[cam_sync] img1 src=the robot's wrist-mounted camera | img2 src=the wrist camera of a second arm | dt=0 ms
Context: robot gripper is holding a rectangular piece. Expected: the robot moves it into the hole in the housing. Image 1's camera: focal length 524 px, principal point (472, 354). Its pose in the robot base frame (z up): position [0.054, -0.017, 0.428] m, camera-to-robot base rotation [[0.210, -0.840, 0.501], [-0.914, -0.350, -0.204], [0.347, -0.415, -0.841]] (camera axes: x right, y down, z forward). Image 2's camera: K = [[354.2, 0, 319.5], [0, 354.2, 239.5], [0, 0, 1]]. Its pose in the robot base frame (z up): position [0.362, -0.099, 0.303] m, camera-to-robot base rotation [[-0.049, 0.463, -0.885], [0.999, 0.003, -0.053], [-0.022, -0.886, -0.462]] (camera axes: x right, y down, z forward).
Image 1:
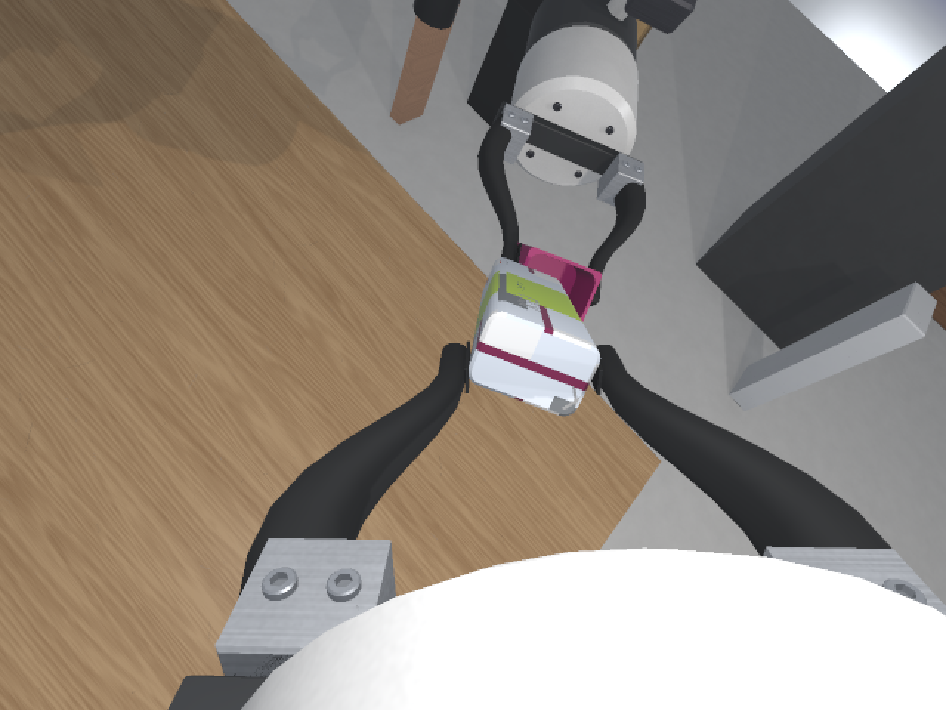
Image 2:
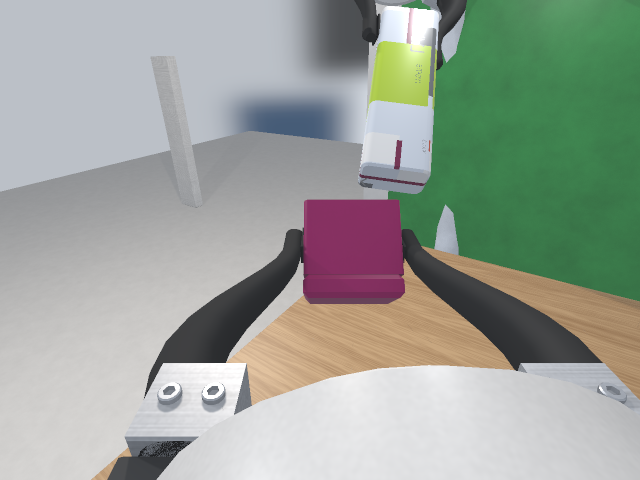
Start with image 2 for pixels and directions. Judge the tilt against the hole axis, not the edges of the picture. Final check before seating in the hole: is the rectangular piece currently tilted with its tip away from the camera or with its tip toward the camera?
It is tilted with its tip 7° toward the camera.

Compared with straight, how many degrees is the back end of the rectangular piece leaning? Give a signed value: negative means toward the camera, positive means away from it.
+7°

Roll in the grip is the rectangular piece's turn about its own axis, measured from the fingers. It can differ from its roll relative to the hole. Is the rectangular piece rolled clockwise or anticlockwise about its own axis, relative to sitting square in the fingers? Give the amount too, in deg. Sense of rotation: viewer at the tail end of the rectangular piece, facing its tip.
Clockwise, 21°

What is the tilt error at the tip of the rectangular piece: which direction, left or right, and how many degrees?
Left, 8°

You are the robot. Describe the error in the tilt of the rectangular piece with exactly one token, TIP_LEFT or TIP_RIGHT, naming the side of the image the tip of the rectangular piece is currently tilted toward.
TIP_LEFT

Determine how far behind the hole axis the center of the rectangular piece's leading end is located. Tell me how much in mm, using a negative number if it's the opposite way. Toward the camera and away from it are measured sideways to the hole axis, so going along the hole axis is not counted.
8

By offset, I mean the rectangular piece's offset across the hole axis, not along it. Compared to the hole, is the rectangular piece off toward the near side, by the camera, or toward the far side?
Toward the far side, 8 mm.
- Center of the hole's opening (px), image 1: (556, 288)
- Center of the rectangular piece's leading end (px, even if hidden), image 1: (520, 289)
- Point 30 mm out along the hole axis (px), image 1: (575, 298)
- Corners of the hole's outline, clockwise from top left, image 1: (532, 250), (599, 275), (578, 324), (513, 301)
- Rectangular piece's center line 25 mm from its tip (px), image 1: (522, 301)
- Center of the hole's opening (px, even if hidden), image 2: (349, 211)
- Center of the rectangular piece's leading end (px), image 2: (392, 180)
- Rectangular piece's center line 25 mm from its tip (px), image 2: (396, 136)
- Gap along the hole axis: 17 mm
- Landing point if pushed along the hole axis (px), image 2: (394, 215)
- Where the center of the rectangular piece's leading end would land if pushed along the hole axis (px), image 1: (513, 284)

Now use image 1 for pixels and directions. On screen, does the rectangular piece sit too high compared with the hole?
Yes

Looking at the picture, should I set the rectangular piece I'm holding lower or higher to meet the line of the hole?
lower
